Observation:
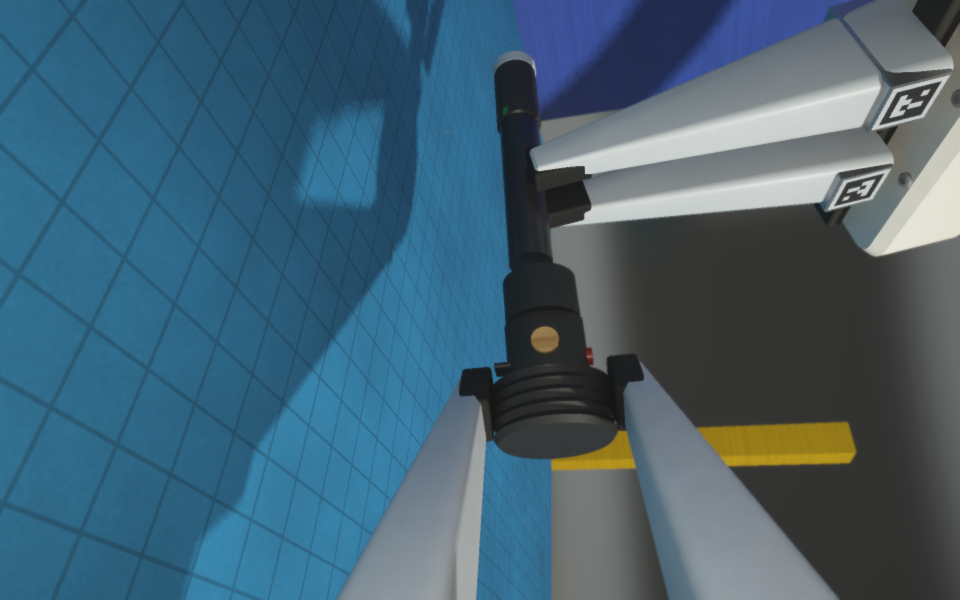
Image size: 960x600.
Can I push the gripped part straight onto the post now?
No. Move the gripped part 1.7 mm left and 2.9 mm away from the camera. Then guide it straight on.
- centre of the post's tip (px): [531, 264]
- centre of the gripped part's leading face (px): [538, 281]
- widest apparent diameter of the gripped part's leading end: 72 px
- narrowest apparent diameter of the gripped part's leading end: 38 px
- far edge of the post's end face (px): [532, 275]
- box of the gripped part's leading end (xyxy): [502, 261, 574, 300]
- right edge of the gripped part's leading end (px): [575, 278]
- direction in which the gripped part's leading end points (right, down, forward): [-0.05, -0.86, 0.51]
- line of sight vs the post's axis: 57 degrees
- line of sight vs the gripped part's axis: 58 degrees
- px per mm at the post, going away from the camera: 1.8
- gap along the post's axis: 8.0 mm
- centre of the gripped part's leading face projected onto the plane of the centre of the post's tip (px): [536, 258]
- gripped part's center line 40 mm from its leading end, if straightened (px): [551, 417]
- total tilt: 1 degree
